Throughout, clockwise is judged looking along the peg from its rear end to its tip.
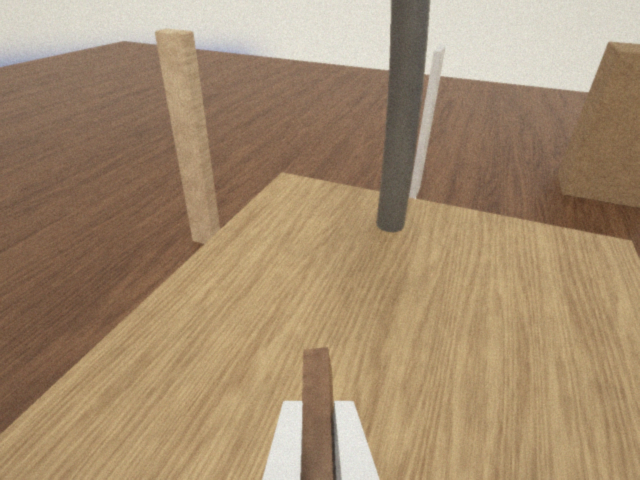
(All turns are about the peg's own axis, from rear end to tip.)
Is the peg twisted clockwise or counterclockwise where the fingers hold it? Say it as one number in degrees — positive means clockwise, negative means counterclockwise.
-9
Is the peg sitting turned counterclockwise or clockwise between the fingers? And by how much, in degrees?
Counterclockwise, 9°
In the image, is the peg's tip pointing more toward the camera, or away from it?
Away
